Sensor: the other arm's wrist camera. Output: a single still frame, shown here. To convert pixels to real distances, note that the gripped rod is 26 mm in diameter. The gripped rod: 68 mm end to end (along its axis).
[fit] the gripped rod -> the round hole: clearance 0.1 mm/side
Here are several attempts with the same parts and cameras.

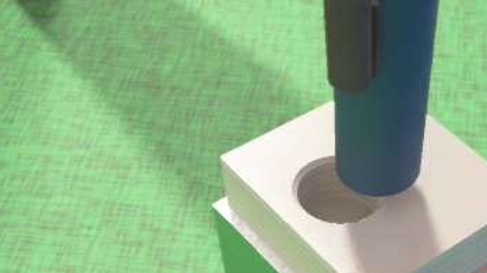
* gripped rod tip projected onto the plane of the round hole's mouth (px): [377, 179]

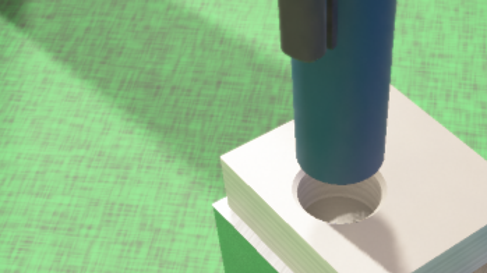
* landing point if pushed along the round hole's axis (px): [339, 188]

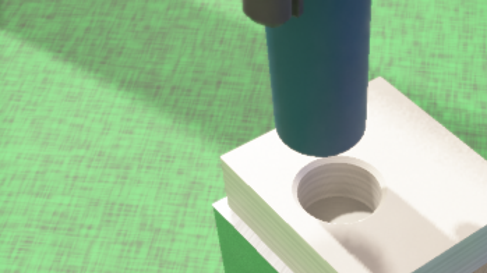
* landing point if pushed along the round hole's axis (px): [321, 181]

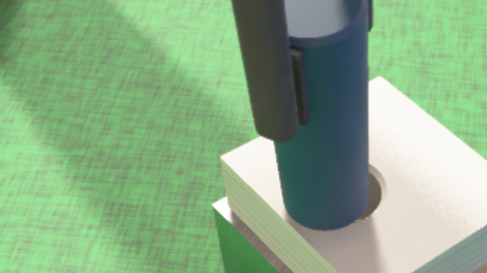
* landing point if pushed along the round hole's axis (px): [326, 202]

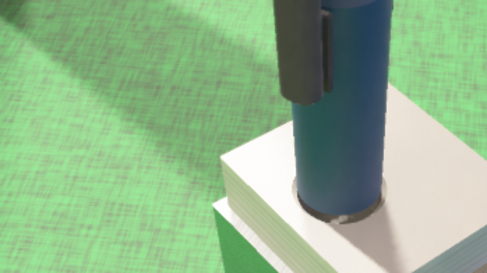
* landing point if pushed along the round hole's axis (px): [339, 188]

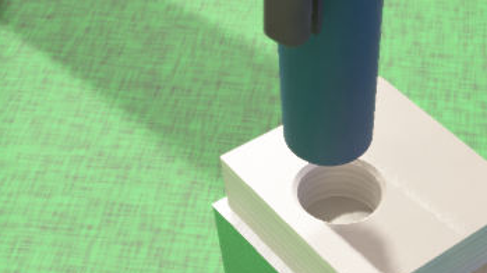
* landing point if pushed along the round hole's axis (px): [328, 181]

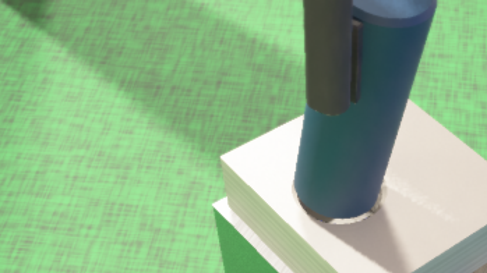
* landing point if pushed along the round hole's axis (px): [335, 194]

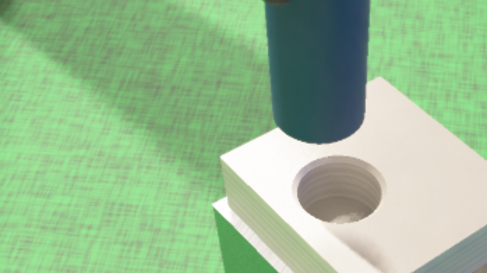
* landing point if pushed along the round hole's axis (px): [319, 179]
